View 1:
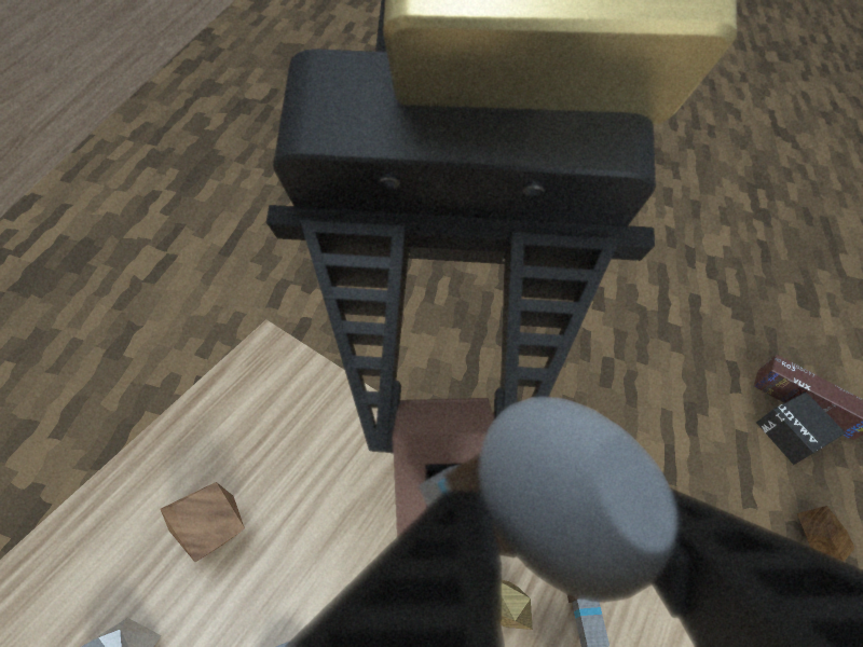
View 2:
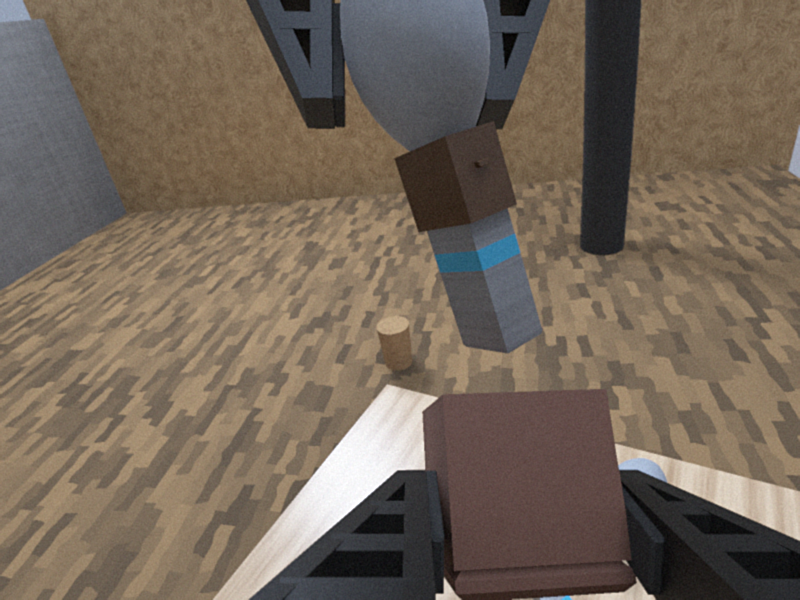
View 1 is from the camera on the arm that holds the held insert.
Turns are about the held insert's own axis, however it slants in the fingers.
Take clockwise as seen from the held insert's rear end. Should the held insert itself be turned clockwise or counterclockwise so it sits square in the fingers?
Clockwise
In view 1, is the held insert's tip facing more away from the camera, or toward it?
Away
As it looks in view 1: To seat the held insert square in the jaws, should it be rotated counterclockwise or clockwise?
Clockwise
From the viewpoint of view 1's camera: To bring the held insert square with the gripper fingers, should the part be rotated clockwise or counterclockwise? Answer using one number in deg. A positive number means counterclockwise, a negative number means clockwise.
-27
